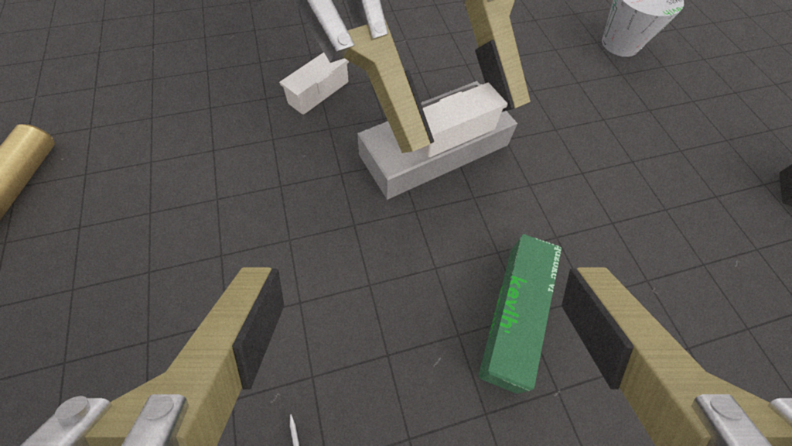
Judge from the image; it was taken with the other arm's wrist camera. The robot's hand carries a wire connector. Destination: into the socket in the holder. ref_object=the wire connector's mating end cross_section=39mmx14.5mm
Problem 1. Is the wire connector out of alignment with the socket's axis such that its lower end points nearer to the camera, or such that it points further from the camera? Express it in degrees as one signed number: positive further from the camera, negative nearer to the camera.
0
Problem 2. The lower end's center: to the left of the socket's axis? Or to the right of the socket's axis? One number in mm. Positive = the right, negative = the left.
4
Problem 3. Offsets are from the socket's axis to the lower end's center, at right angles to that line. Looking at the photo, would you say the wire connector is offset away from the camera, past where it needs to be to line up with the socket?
No
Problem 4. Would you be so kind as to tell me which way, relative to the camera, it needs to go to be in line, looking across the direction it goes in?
Away from the camera
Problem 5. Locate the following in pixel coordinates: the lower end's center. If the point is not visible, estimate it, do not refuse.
(454, 132)
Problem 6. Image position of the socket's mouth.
(452, 105)
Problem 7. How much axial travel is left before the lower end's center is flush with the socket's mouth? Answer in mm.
3 mm
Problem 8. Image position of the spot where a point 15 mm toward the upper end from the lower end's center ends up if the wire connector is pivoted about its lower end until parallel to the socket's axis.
(460, 110)
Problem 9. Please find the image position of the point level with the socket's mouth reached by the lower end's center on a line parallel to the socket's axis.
(454, 136)
